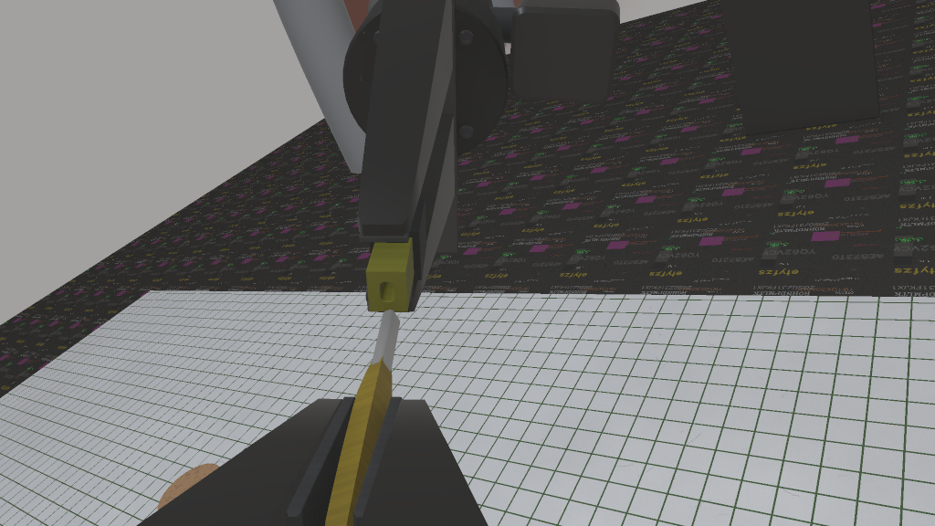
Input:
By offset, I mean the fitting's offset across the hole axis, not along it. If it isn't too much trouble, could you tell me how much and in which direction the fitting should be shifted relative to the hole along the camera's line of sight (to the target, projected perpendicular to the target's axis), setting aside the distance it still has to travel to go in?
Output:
4.9 mm toward the camera

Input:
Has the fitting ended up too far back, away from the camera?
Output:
Yes

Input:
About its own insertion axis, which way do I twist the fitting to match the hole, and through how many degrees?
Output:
Clockwise, through 26 degrees.

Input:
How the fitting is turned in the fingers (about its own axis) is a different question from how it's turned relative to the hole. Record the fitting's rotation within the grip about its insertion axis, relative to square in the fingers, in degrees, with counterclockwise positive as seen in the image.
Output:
+26°

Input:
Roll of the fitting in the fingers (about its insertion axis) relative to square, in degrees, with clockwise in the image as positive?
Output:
-26°

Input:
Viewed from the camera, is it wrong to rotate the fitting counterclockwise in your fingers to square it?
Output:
Yes

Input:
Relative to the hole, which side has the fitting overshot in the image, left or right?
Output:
Right
